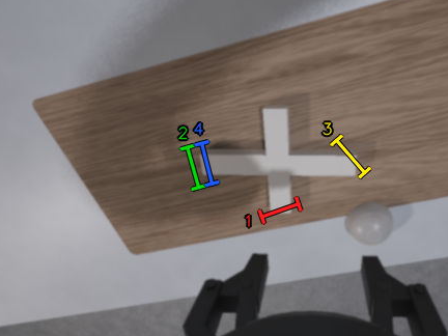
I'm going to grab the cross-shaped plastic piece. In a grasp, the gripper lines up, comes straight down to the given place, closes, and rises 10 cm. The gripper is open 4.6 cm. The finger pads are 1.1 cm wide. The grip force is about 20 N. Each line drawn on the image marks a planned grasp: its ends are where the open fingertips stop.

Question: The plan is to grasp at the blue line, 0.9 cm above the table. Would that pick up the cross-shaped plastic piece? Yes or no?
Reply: Yes
